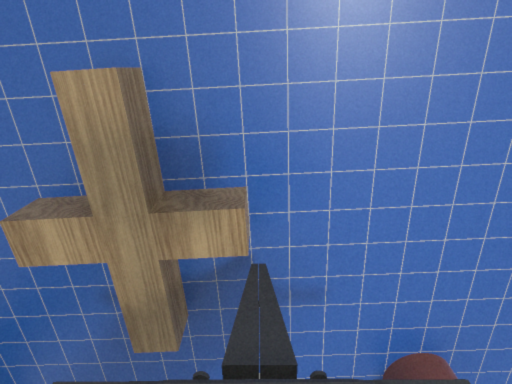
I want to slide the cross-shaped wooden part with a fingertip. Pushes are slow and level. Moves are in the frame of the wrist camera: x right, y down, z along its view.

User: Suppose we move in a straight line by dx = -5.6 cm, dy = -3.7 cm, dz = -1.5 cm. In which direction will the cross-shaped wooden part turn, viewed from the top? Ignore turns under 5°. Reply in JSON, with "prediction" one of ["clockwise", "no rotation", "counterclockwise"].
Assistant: {"prediction": "counterclockwise"}

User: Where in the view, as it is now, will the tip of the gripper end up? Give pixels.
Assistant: (139, 195)

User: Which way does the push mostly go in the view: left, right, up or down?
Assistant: left

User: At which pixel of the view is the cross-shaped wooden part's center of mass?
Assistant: (137, 225)

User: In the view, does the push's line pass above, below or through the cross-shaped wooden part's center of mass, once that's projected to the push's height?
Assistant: Above it
